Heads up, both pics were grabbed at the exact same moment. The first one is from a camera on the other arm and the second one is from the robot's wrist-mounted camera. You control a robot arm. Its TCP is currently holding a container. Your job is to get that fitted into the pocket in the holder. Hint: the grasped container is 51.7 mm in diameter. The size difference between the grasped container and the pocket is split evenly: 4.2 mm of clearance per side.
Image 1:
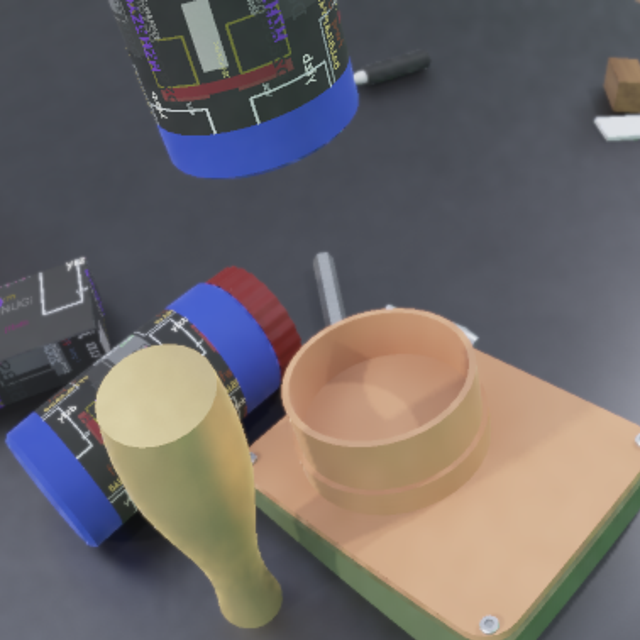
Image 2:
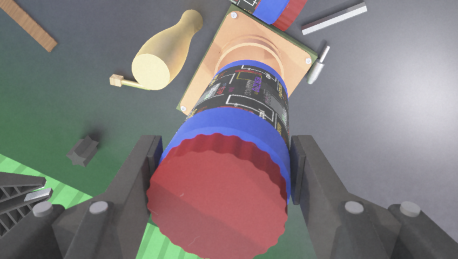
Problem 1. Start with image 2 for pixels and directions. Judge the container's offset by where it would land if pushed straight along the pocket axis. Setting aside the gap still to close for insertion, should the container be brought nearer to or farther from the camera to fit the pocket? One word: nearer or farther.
farther

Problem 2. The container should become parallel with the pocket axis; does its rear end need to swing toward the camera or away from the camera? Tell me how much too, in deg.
0.5° toward

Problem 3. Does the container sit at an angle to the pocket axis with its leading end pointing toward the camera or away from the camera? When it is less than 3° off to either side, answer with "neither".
neither

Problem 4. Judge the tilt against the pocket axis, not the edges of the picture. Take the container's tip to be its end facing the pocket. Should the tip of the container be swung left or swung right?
It should be swung left.

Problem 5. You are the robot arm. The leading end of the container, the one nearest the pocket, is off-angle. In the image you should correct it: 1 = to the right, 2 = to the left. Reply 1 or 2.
2
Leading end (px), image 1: [264, 126]
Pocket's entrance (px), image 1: [377, 371]
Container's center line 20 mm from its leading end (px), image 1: [243, 61]
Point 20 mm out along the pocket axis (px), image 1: [364, 324]
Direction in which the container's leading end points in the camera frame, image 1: [0.11, 0.62, 0.78]
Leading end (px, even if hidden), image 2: [247, 98]
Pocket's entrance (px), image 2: [248, 78]
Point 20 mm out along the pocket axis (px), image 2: [248, 85]
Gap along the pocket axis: 89.2 mm
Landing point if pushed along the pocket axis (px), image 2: [248, 63]
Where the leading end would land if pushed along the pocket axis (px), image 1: [336, 370]
